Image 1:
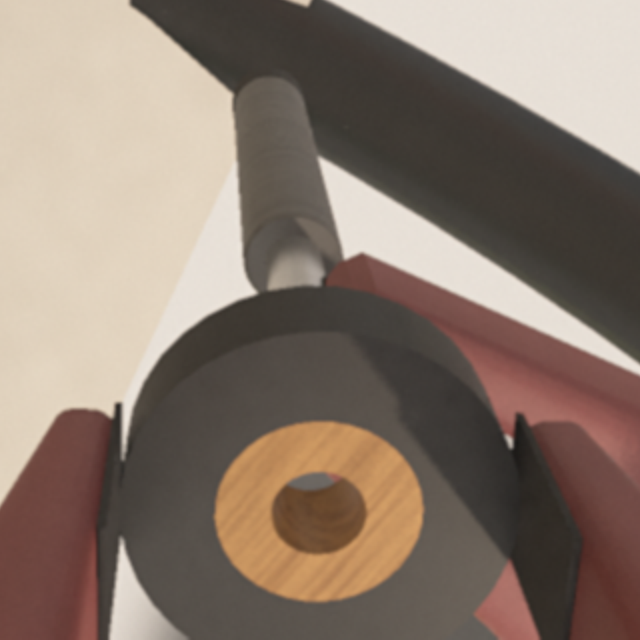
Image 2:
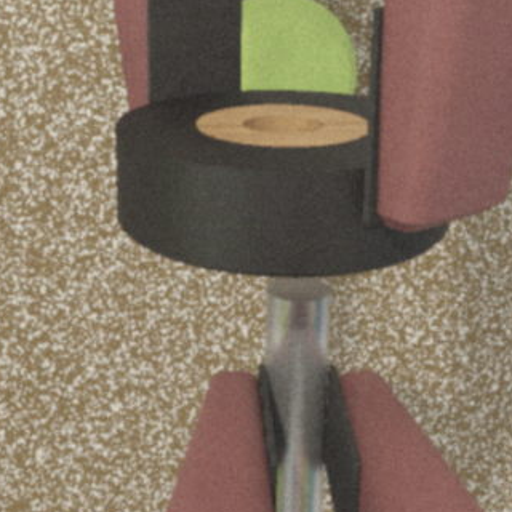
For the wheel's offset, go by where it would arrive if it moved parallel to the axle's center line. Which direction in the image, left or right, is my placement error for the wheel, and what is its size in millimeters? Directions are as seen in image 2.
Left, 2.6 mm
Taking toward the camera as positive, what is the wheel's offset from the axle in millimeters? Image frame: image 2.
0.6 mm
